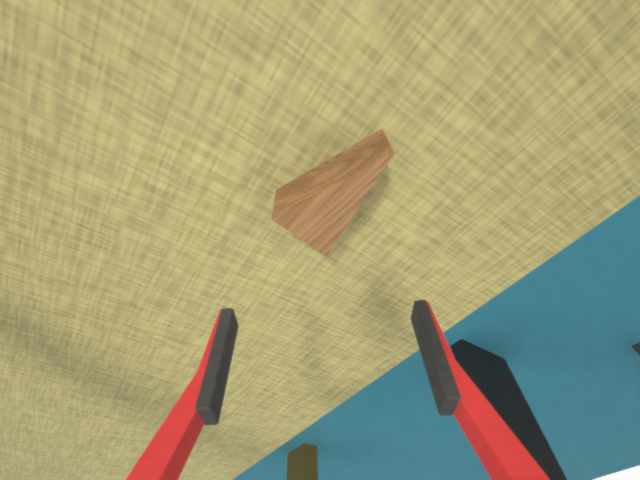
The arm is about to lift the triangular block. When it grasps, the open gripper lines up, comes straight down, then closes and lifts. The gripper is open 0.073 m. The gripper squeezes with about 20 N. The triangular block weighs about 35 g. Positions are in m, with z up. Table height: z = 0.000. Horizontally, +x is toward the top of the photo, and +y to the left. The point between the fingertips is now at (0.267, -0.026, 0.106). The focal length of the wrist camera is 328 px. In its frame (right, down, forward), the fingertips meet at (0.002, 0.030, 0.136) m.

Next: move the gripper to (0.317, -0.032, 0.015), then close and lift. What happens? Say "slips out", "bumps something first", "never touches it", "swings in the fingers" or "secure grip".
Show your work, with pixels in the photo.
Open fingertips: (262, 122) and (397, 116)
Their height above the table: 0.015 m
Way in: clear.
Between the pads: nothing. They close 0.007 m to the side of it.
Answer: never touches it
